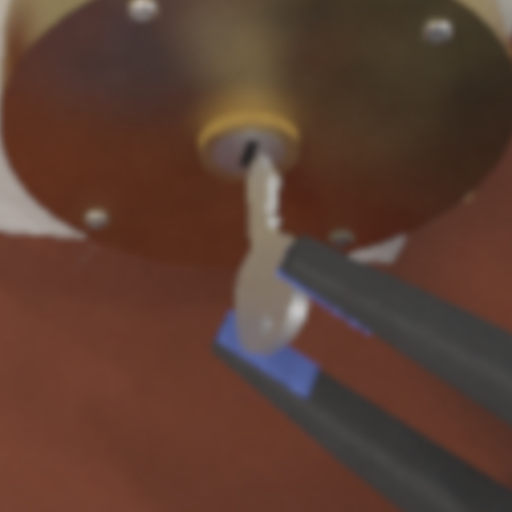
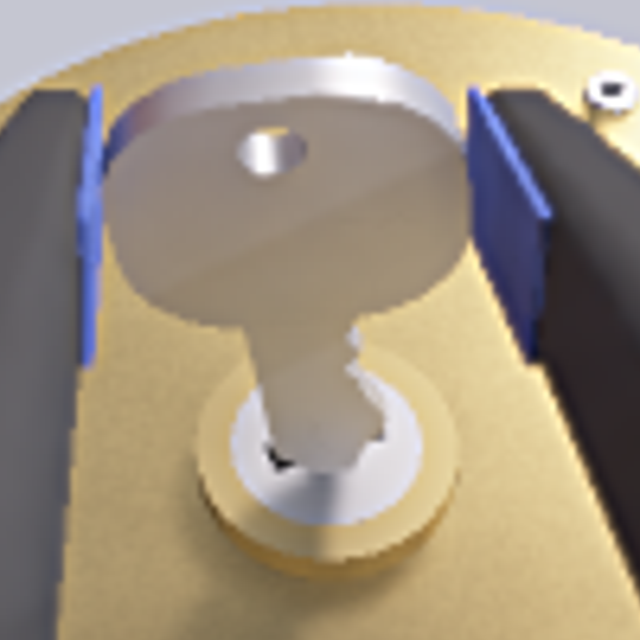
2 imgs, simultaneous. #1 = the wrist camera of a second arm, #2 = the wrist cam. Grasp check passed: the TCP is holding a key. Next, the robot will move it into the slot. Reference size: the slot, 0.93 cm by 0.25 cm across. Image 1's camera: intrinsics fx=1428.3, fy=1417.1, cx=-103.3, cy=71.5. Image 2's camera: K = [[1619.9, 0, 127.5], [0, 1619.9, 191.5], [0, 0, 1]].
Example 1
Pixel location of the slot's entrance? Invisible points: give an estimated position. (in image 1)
(249, 153)
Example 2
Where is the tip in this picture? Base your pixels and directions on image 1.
(261, 159)
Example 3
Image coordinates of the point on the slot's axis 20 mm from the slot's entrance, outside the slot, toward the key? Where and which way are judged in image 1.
(256, 232)
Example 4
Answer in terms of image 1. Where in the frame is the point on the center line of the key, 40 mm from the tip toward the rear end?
(272, 335)
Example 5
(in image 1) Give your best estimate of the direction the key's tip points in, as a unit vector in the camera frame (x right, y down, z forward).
[0.09, -0.82, 0.57]
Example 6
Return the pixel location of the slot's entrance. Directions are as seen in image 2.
(325, 442)
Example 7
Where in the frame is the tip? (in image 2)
(335, 460)
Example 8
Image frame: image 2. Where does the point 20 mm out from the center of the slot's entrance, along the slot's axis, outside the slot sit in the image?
(323, 284)
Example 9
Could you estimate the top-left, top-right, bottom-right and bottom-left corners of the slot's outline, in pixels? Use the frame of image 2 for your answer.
(263, 446), (375, 412), (387, 438), (274, 473)
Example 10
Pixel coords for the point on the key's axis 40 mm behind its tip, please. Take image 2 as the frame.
(267, 110)
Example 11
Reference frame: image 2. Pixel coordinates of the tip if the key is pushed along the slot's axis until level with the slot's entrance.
(335, 468)
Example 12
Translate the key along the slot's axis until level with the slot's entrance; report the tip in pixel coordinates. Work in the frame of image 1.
(260, 154)
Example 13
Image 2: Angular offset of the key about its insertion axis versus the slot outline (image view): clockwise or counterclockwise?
clockwise
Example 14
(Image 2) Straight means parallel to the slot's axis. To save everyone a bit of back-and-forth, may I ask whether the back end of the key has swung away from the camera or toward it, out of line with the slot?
Toward
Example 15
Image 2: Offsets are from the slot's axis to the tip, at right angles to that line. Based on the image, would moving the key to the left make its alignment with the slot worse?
No
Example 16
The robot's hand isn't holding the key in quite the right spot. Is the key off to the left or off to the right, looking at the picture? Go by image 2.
It's off to the right.
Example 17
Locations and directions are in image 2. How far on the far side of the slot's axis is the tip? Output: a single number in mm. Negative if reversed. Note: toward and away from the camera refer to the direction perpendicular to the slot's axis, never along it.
-2.4
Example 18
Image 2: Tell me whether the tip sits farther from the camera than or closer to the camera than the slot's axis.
Closer
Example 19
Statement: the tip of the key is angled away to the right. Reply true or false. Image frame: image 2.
true
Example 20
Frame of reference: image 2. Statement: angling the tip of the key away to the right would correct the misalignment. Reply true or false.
false
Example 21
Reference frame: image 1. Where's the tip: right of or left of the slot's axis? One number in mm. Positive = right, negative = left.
2.4
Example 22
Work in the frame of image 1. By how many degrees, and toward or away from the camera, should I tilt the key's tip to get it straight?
6 degrees, away from the camera.
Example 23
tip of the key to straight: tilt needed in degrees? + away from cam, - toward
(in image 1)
+6°
